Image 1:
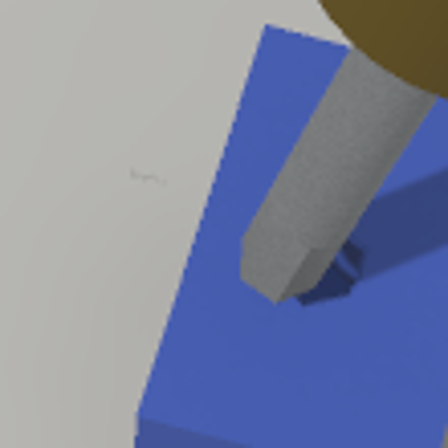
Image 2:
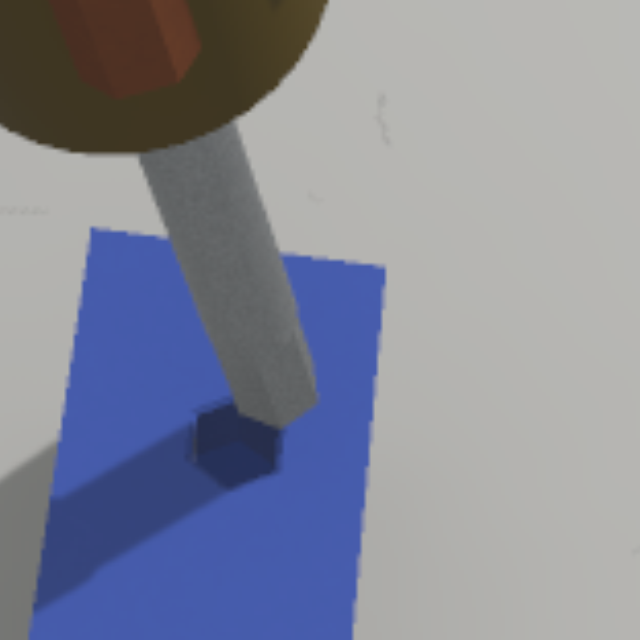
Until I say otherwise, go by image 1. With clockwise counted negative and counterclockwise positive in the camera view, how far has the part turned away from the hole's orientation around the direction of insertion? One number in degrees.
+12.3°
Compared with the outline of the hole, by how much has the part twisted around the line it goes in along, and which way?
Anticlockwise, 12.3°.
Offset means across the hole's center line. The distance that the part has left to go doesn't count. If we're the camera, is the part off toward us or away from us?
toward us
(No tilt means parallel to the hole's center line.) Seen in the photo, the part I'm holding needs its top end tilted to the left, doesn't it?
Yes
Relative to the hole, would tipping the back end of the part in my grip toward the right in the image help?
No
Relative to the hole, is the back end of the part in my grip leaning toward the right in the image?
Yes
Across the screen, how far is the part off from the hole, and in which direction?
3 mm to the left
